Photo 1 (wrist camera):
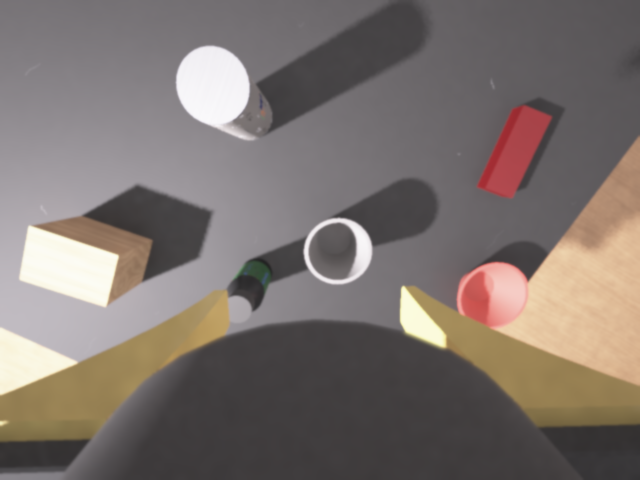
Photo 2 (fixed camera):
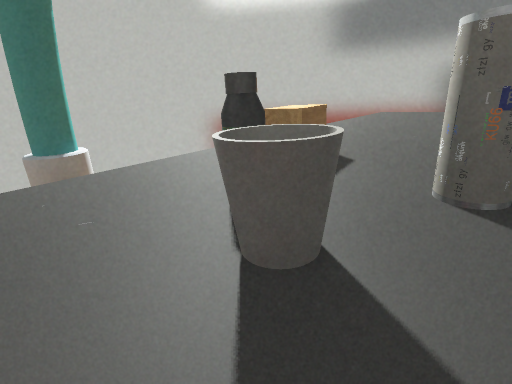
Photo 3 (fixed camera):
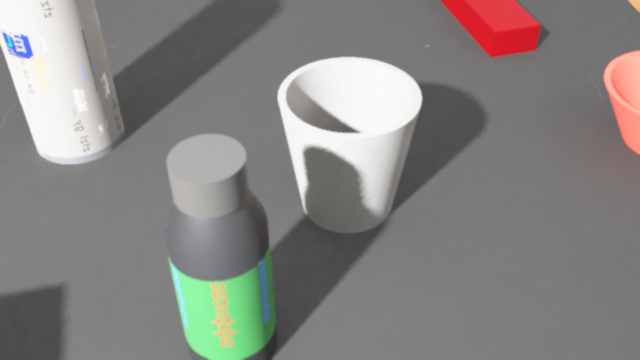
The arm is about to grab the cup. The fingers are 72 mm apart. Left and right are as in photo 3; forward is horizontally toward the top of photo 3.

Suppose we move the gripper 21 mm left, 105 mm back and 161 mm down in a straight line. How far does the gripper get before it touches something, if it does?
All the way
